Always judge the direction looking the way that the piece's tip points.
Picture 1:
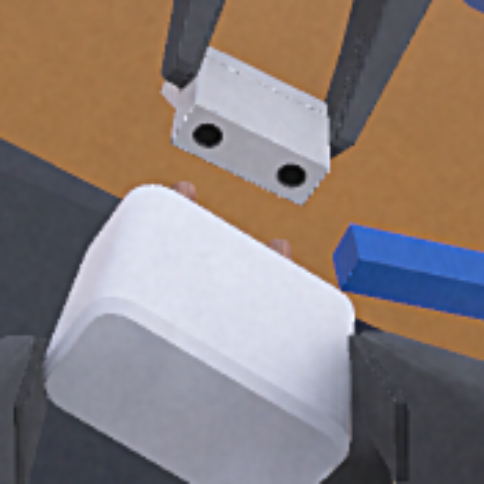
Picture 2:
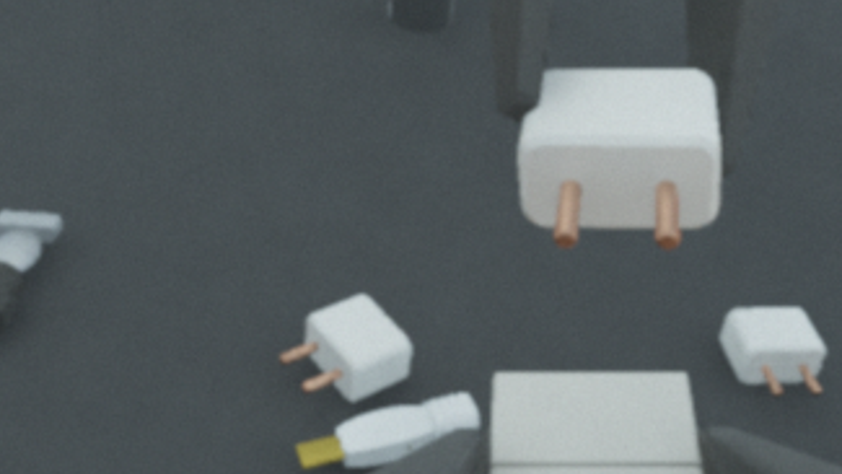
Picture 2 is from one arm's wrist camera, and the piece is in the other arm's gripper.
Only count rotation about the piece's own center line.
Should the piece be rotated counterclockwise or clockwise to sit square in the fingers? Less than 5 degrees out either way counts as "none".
counterclockwise
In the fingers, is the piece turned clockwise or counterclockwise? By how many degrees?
clockwise, 30 degrees
